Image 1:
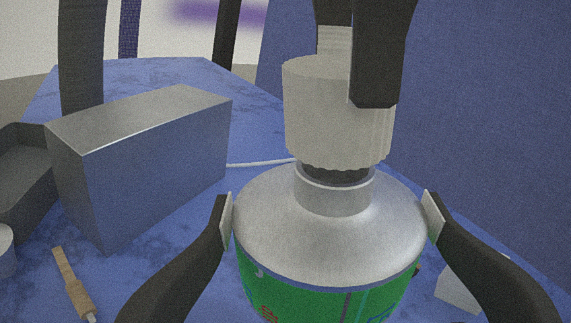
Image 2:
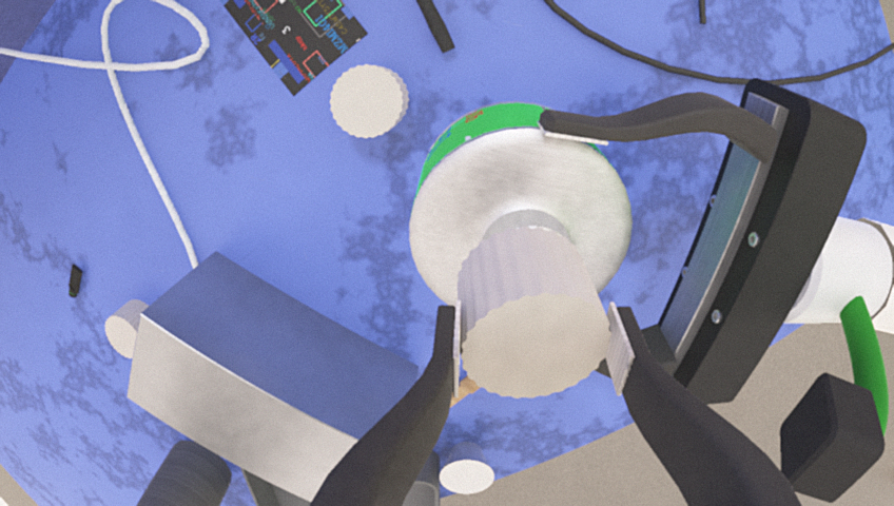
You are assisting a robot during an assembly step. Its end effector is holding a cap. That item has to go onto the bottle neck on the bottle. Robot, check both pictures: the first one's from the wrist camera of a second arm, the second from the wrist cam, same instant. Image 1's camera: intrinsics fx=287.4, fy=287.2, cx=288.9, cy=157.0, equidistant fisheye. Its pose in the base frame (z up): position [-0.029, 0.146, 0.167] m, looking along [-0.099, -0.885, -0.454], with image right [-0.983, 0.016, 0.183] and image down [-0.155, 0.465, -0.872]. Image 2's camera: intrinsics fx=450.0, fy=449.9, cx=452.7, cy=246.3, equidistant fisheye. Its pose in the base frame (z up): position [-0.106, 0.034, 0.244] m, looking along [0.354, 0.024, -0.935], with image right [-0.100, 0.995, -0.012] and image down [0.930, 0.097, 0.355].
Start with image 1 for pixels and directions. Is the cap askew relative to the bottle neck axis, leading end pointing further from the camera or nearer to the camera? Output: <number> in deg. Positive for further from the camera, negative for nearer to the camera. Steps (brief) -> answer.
Leading end at (337, 141)
20 mm back along its center line: (340, 85)
If it were straight, that would be at (342, 84)
The difference has a component of 0.9 px nearer to the camera
At about 0.7 px/mm, that's 0.9 / 0.7 = 1.3 mm
Its tail end leans asin(1.3 / 20) = 4° that way, so its leading end points further from the camera
Final answer: 4
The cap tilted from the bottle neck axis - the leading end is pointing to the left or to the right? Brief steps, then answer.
Leading end at (337, 141)
20 mm back along its center line: (340, 85)
If it were straight, that would be at (342, 84)
The difference has a component of 1.7 px to the left
At about 3.16 px/mm, that's 1.7 / 3.16 = 0.5 mm
Its tail end leans asin(0.5 / 20) = 1° that way, so its leading end points to the right
Final answer: Right
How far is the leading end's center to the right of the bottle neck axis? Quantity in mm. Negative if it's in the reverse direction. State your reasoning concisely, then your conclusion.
Leading end at (337, 141), bottle neck at (335, 165)
Gap along the axis ≈ 7.5 mm
Pushed straight on, it lands at (336, 160)
Its miss has a component of 0.2 px to the right
Scale that way ≈ 2.85 px/mm
Offset = 0.2 / 2.85 = 0.1 mm
Final answer: 0.1
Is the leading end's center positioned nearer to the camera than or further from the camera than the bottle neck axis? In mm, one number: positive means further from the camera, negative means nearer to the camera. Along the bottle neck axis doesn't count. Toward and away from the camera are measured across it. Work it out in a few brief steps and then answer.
Image 1: leading end at (337, 141), bottle neck at (335, 165)
Image 2: leading end at (521, 281), bottle neck at (529, 269)
Let g be the gap along the axis, d the offset away from image 1's camera, and s the offset to the right in image 1
s ≈ 0.1 mm
In image 1 it looks 8.2 mm out along the axis: 0.88 g + 0.48 d = 8.2
In image 2 it looks -2.8 mm across the axis (right is positive): -0.85 d + 0.53 s = -2.8
Solving: g = 7.5 mm, d = 3.4 mm
Final answer: 3.4
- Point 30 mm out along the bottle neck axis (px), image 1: (342, 79)
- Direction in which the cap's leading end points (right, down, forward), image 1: [0.04, 0.86, 0.52]
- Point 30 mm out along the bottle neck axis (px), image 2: (542, 339)
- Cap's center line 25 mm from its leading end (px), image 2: (536, 346)
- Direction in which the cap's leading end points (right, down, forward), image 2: [-0.02, -0.56, 0.83]
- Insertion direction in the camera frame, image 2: [0.03, -0.52, 0.86]
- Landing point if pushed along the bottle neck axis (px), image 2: (519, 266)
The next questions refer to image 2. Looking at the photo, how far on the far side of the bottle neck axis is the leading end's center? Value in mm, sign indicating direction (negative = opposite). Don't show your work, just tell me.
-1.8
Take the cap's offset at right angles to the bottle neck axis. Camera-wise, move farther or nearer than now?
Farther
